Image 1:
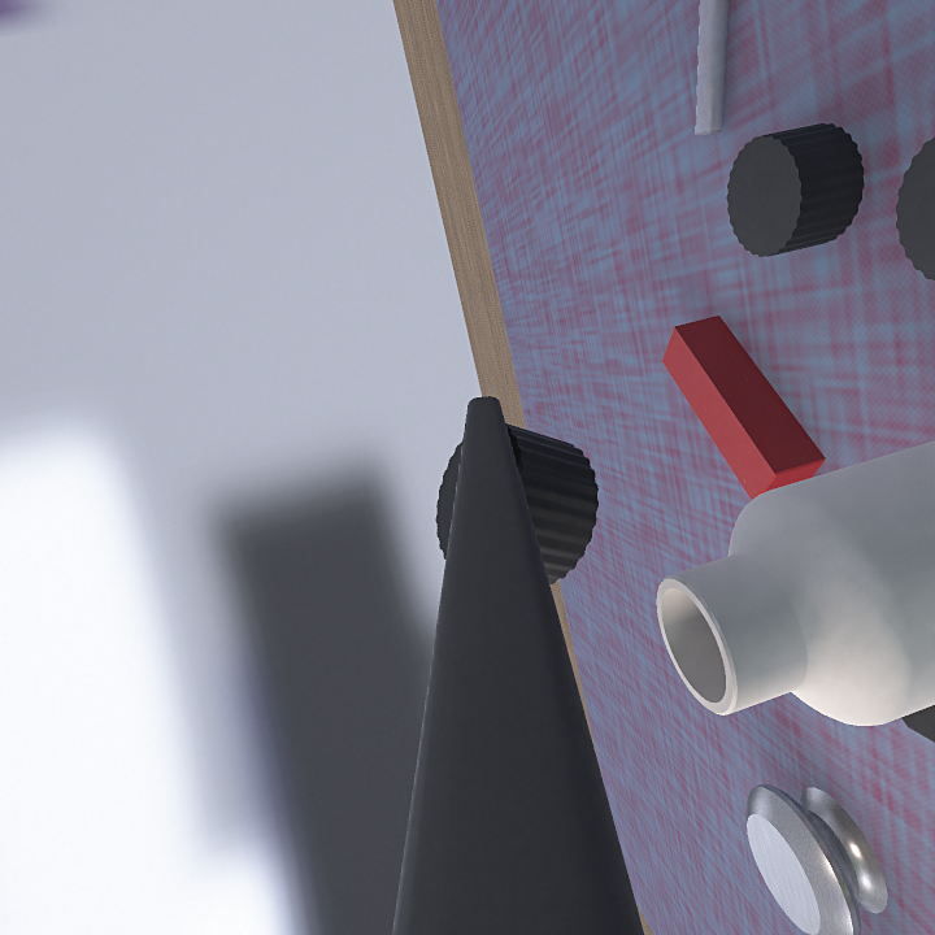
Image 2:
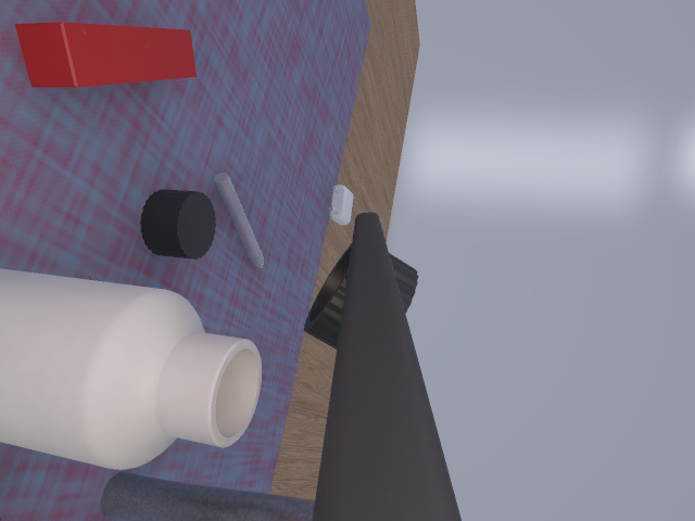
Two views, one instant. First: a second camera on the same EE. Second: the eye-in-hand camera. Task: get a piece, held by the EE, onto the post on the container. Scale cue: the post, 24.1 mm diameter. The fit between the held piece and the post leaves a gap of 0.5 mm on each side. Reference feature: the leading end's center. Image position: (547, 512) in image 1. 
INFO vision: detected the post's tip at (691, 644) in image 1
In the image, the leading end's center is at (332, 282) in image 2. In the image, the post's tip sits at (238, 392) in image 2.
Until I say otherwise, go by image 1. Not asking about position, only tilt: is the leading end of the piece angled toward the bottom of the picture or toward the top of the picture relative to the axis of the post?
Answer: down
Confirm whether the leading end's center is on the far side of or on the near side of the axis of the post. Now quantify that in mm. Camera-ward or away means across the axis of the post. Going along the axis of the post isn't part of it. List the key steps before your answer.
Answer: Image 1: leading end at (547, 512), post at (691, 644)
Image 2: leading end at (332, 282), post at (238, 392)
Let g be the gap along the axis, d the offset away from image 1's camera, and s the offset downward in image 1
s ≈ -31.2 mm
In image 1 it looks 16.9 mm out along the axis: 0.92 g + 0.38 d + 0.05 s = 16.9
In image 2 it looks -33.4 mm across the axis (down is positive): -0.92 d + 0.38 s = -33.4
Solving: g = 10.4 mm, d = 23.4 mm
So: 23.4 mm to the far side
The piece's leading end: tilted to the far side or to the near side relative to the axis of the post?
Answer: far side
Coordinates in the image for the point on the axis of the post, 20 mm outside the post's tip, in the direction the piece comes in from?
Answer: (583, 680)
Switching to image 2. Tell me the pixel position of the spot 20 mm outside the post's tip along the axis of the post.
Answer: (321, 407)
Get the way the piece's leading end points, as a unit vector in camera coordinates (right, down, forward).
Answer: [-0.84, -0.51, -0.16]
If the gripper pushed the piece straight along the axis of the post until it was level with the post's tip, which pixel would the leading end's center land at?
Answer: (297, 278)
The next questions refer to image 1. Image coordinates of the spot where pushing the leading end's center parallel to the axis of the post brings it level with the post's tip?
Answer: (592, 499)
